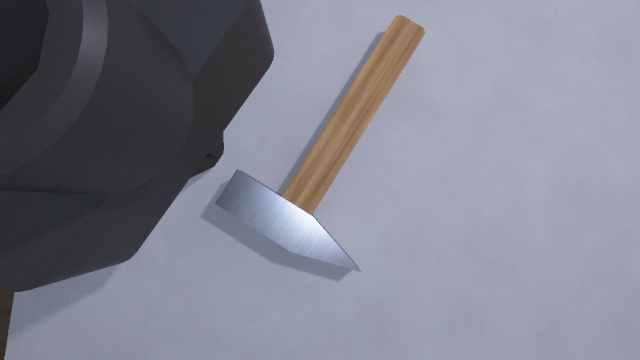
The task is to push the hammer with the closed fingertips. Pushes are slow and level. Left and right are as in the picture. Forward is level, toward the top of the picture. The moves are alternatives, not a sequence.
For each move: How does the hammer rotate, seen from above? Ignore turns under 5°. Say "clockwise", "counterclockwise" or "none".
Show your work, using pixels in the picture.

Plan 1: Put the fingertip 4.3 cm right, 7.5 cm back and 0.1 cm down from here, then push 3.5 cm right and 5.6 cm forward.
Center of mass: (288, 210)
Path: (271, 264) to (323, 182)
Looking along the push, its line passes 1.0 cm right of the center of mass.
Pushing on the right turns it counterclockwise.
Answer: counterclockwise

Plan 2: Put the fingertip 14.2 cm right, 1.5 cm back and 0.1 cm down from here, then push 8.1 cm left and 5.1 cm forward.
Center of mass: (288, 210)
Path: (416, 176) to (300, 104)
Looking along the push, its line passes 6.7 cm right of the center of mass.
Pushing on the right turns it counterclockwise.
Answer: counterclockwise

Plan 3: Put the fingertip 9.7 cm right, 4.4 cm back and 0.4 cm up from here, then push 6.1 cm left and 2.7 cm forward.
Center of mass: (288, 210)
Path: (352, 218) to (261, 178)
Looking along the push, its line passes 1.2 cm right of the center of mass.
Pushing on the right turns it counterclockwise.
Answer: counterclockwise
